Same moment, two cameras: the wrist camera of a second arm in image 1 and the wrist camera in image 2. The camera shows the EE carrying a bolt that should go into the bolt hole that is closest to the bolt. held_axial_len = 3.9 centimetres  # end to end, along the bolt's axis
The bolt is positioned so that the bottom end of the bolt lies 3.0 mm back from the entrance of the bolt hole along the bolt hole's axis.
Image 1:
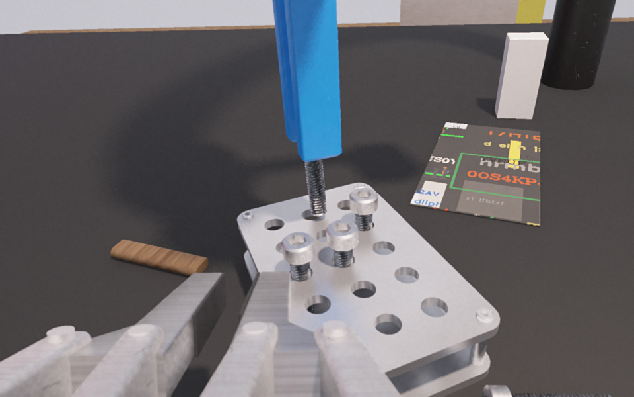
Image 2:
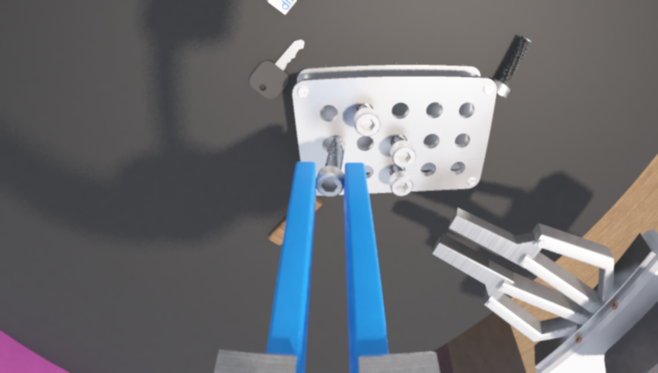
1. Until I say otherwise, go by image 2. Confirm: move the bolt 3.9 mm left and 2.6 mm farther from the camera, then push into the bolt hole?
No. Swing the bolt's tail end 7° right, pivoting on its leading end. Then make that move, and slide it straight in.

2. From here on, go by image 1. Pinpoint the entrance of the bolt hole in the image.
[311, 214]

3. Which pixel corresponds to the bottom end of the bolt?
[318, 212]

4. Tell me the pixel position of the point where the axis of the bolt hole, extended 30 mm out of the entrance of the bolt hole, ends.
[306, 157]

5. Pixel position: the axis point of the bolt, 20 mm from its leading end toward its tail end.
[314, 172]

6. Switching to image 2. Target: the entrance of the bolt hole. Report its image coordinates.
[330, 145]

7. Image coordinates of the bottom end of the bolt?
[338, 143]

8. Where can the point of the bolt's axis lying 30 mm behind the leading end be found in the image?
[331, 175]

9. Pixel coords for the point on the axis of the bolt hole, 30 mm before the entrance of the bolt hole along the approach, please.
[330, 176]

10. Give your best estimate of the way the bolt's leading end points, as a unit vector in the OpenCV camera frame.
[0.12, -0.58, 0.80]

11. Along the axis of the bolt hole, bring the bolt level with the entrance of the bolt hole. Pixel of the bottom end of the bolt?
[338, 140]

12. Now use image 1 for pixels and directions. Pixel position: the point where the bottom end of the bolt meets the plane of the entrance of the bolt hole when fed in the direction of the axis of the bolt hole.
[319, 217]
